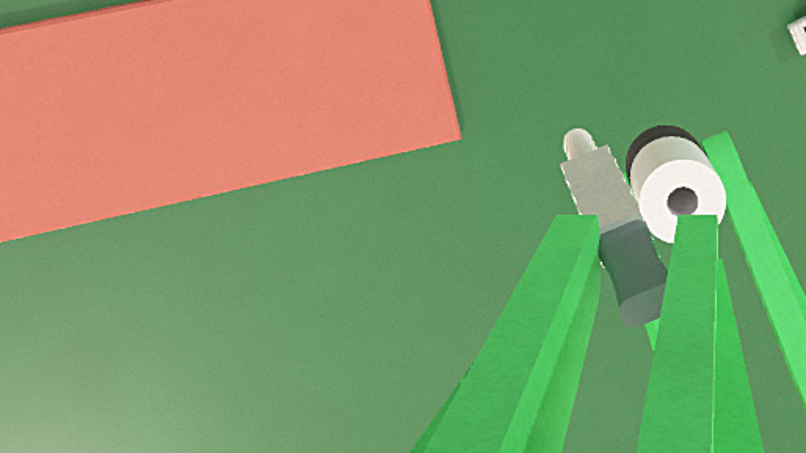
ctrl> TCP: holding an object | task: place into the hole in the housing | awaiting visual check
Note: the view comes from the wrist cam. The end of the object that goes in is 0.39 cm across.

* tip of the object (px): [577, 142]
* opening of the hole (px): [682, 202]
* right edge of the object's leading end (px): [592, 141]
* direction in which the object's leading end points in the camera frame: [-0.23, -0.29, 0.93]
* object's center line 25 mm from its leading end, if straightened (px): [588, 188]
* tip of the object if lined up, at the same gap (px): [684, 205]
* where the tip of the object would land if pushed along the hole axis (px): [576, 140]
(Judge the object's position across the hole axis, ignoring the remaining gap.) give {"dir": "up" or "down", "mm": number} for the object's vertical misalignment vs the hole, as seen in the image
{"dir": "up", "mm": 9.2}
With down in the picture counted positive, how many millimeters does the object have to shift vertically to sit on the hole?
9.2 mm
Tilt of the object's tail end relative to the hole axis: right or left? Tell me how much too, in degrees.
3.8° right
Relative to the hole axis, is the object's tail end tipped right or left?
right
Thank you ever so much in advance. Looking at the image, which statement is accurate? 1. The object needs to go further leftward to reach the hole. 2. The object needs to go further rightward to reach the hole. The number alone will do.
2
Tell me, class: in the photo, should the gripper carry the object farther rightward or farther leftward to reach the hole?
It should carry it farther rightward.
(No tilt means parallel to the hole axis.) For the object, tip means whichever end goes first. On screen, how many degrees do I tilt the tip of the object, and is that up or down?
2.6°, down
